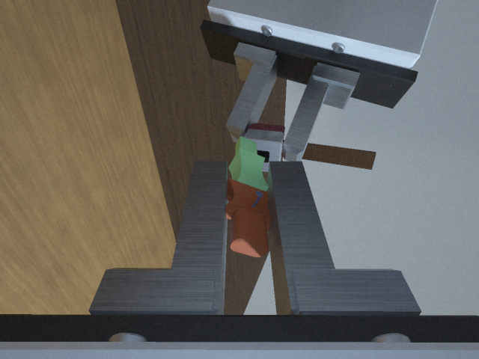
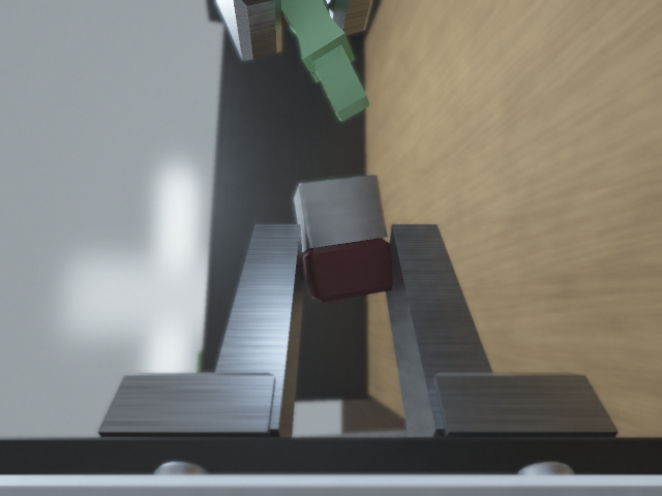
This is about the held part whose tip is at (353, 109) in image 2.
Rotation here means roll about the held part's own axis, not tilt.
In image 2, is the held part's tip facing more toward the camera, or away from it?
toward
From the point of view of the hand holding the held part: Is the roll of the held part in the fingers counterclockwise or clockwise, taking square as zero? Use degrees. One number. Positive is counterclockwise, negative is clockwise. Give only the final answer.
-24.7
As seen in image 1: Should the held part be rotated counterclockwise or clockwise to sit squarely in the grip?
counterclockwise
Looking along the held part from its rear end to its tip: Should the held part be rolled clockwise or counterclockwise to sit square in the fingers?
counterclockwise
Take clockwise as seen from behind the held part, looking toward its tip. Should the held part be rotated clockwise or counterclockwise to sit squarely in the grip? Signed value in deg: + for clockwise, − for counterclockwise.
-24.7
